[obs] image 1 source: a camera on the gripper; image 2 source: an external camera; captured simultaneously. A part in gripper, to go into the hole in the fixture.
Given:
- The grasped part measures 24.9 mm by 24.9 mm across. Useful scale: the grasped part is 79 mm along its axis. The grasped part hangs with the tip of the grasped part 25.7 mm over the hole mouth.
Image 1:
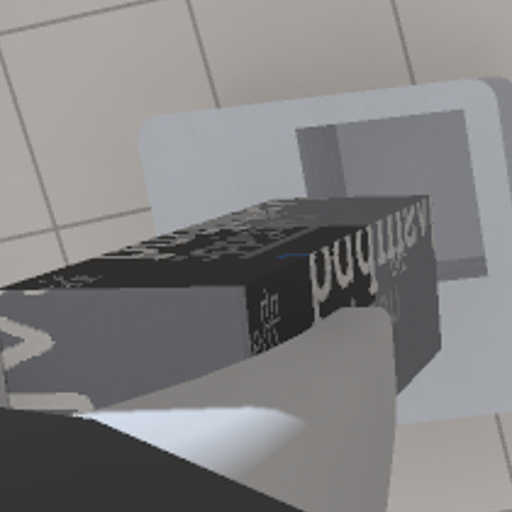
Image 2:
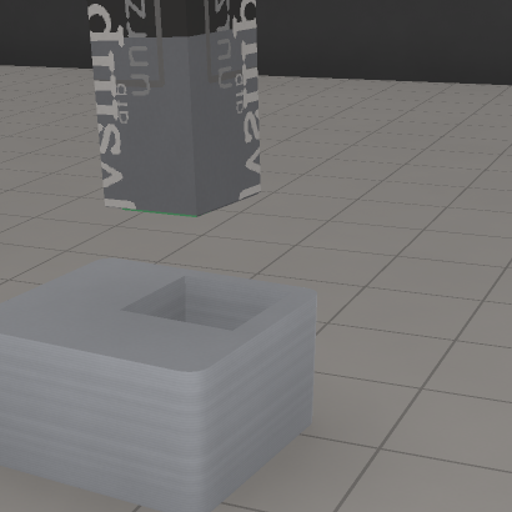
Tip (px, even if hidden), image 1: [360, 273]
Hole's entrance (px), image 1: [392, 203]
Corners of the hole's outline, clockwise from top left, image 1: [295, 128], [463, 108], [488, 276], [324, 295]
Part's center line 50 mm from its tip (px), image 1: [242, 345]
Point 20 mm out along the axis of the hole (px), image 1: [366, 217]
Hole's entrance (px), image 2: [207, 301]
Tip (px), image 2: [183, 201]
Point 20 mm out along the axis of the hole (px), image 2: [206, 218]
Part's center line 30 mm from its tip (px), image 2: [175, 59]
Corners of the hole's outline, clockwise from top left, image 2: [119, 309], [185, 275], [291, 292], [232, 330]
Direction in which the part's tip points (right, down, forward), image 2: [0.07, 0.91, 0.42]
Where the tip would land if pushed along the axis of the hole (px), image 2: [185, 310]
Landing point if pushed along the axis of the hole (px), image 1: [394, 249]
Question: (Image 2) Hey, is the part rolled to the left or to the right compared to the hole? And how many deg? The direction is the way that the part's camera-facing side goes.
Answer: Left, 5.1°
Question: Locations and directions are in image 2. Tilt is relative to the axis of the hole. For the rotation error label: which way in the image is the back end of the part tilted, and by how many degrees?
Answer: Left, 2.4°
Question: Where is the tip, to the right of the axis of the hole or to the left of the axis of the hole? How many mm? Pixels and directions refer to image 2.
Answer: Left, 5.2 mm
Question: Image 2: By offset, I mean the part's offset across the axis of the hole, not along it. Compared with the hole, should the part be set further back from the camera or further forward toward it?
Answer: Further back
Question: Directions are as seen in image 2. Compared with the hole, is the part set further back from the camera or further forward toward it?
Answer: Further forward
